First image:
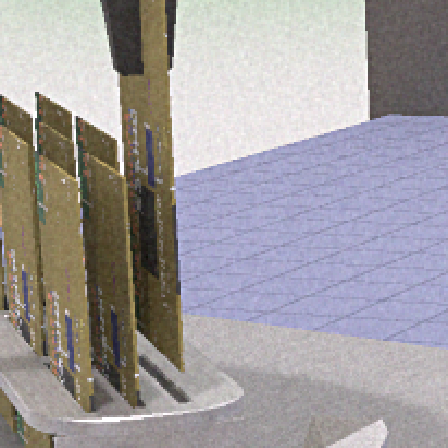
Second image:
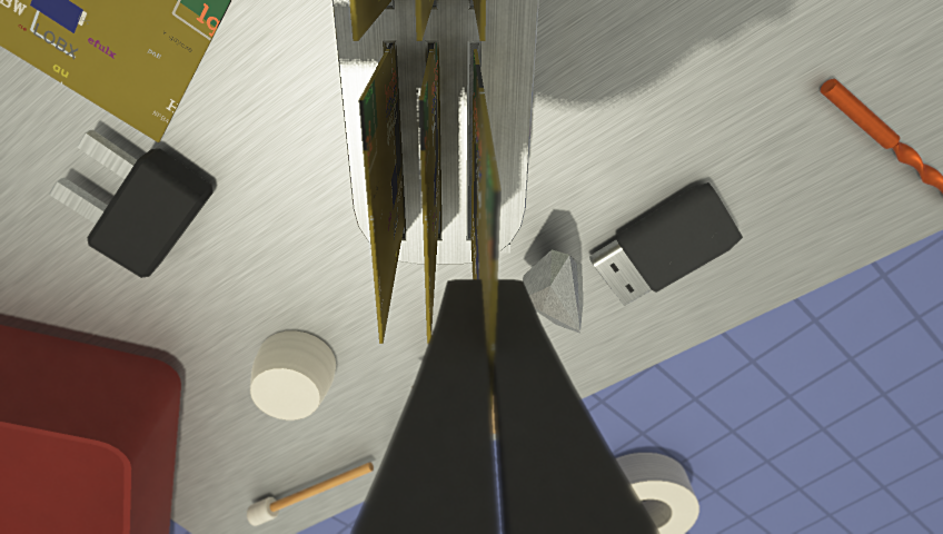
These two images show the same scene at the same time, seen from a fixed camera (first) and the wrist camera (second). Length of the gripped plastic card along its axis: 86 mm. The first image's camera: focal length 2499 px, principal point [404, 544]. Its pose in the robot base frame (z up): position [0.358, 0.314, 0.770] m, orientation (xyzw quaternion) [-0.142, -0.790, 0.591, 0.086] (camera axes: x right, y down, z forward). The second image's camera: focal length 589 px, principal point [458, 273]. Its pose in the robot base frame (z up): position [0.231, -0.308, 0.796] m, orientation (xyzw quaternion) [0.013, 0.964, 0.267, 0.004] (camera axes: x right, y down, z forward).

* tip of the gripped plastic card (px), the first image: [157, 348]
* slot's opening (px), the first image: [160, 377]
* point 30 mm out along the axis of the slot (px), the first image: [152, 251]
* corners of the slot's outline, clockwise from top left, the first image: [131, 354], [141, 353], [191, 401], [180, 402]
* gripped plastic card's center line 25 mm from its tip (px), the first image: [152, 243]
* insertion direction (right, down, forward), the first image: [0.03, 0.96, 0.29]
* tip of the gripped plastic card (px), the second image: [473, 155]
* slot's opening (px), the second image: [473, 149]
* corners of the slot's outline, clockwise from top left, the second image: [469, 43], [479, 43], [476, 239], [467, 239]
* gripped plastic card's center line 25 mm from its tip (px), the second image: [476, 194]
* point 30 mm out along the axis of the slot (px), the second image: [476, 193]
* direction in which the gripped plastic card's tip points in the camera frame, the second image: [-0.01, -0.52, 0.85]
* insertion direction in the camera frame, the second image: [0.00, -0.51, 0.86]
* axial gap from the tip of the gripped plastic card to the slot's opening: 6.7 mm
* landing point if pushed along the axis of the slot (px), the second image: [473, 147]
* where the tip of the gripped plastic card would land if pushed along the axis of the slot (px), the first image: [159, 376]
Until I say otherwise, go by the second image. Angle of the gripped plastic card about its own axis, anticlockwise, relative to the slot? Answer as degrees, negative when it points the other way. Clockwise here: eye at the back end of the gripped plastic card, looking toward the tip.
0
